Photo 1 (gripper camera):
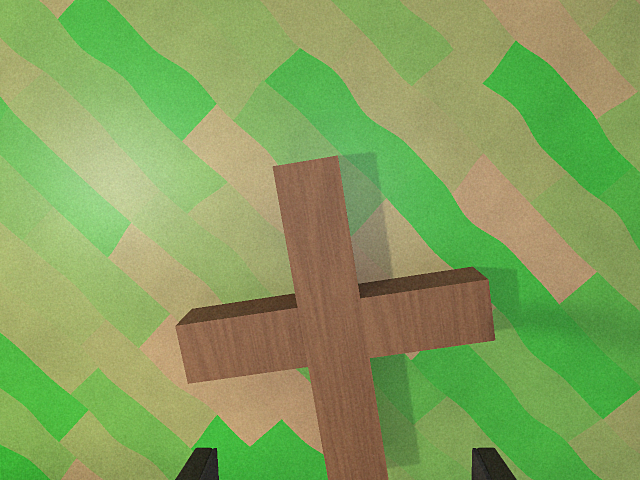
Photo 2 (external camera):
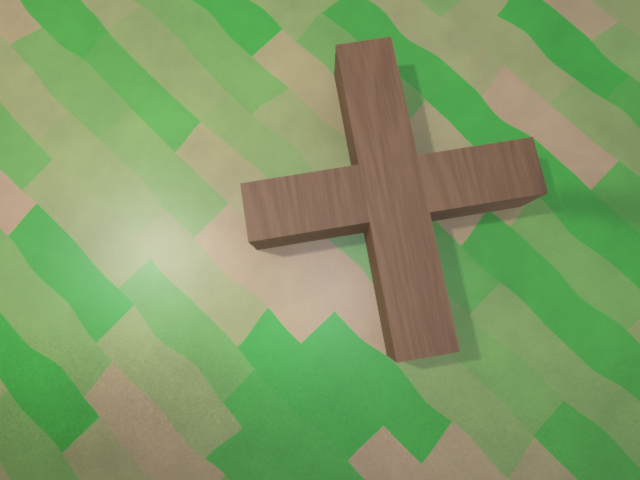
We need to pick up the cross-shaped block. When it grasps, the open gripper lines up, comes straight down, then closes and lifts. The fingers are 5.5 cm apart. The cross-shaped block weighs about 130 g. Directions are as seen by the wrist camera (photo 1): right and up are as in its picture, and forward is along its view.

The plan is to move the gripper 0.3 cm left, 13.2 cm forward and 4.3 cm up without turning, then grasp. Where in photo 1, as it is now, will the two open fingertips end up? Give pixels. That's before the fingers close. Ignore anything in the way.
(267, 254) and (381, 252)

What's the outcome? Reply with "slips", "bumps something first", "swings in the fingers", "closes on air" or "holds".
holds

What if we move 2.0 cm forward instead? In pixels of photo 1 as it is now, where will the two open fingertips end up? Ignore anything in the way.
(233, 434) and (448, 434)

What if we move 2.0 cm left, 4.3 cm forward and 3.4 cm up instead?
(180, 294) and (360, 291)

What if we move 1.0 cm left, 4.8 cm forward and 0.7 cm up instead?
(216, 377) and (391, 376)

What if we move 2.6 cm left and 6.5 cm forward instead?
(181, 384) and (338, 383)

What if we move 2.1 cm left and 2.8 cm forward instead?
(165, 422) and (364, 422)

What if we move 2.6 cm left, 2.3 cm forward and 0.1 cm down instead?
(137, 434) and (344, 434)
